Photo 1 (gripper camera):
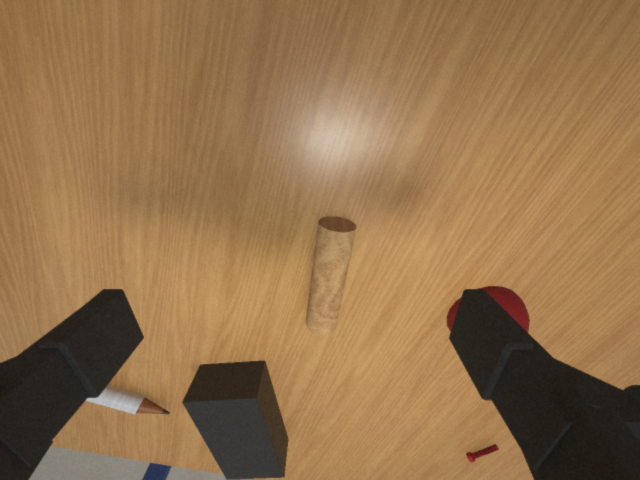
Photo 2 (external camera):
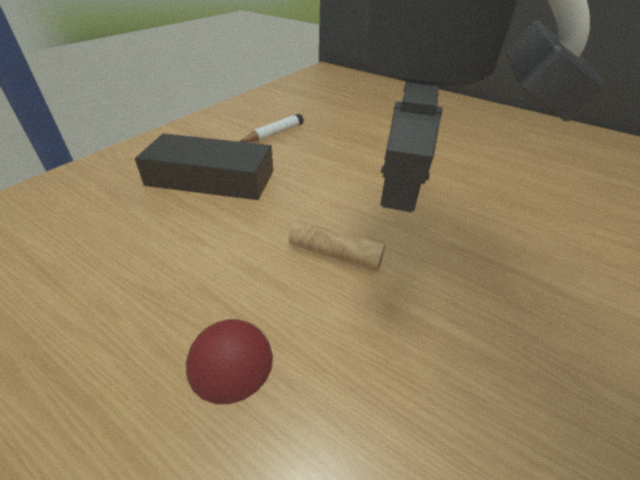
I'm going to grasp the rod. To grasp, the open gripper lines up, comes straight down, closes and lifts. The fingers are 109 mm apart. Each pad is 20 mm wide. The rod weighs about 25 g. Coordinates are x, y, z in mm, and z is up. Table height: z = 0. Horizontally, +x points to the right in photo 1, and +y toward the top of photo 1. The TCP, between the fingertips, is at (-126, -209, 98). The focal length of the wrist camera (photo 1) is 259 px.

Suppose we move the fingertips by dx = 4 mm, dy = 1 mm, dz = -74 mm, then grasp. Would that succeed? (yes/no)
no

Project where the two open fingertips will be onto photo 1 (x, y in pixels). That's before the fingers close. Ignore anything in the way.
(222, 224) and (405, 224)

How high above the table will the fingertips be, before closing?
24 mm
